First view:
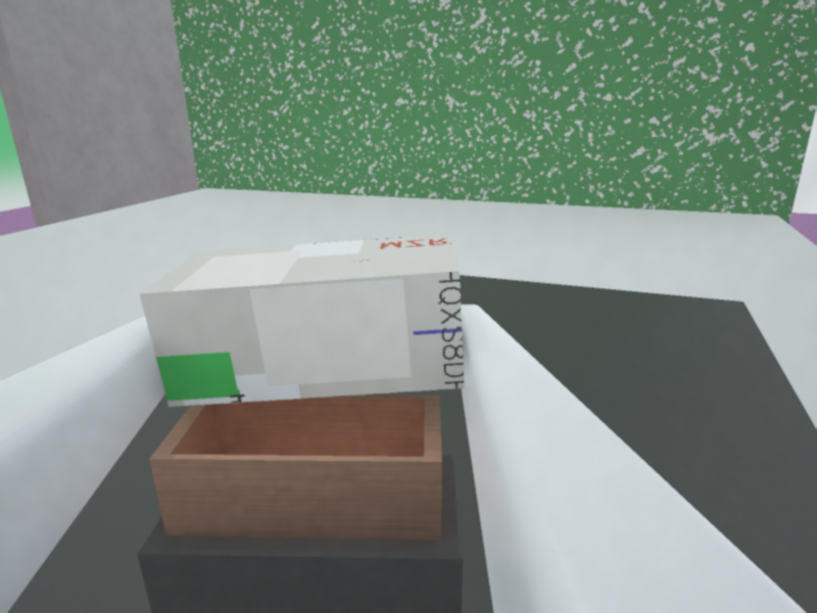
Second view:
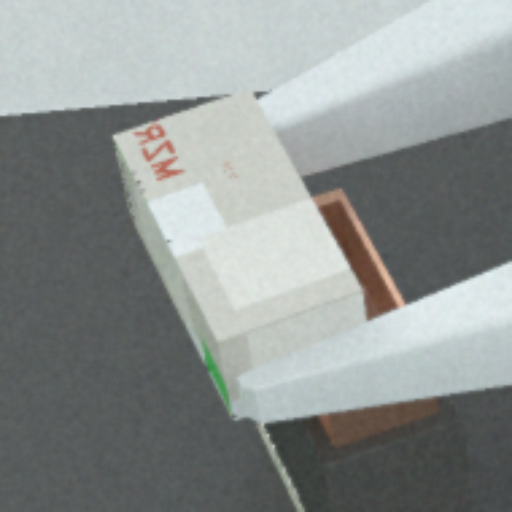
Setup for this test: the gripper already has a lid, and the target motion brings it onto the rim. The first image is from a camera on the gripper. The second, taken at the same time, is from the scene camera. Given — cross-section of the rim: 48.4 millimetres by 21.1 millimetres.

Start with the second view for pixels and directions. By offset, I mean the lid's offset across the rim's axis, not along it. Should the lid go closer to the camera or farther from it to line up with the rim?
Farther
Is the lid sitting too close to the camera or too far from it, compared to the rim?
Too close
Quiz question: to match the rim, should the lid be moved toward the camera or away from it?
Away from it
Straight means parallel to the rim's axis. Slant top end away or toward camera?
away
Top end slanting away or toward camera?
toward
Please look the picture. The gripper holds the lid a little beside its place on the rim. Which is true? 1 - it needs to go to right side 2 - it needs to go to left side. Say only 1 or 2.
1
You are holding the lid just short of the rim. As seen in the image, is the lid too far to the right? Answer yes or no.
No
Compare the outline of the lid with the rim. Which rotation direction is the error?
Counterclockwise
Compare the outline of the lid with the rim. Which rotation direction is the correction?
Clockwise
